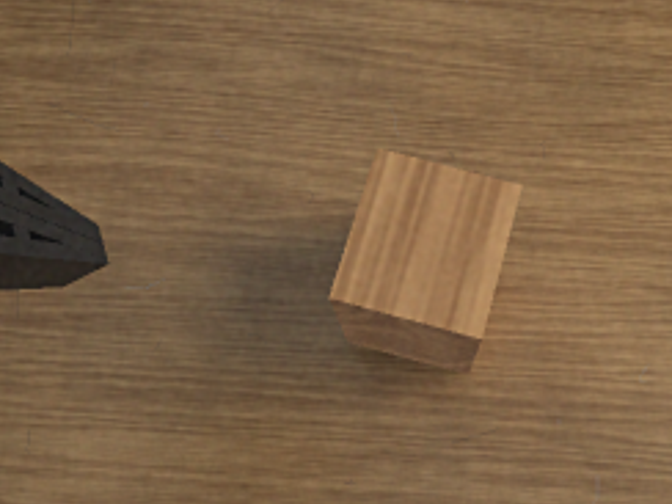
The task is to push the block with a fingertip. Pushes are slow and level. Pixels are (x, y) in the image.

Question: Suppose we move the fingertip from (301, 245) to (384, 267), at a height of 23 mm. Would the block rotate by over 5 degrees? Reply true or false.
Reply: false
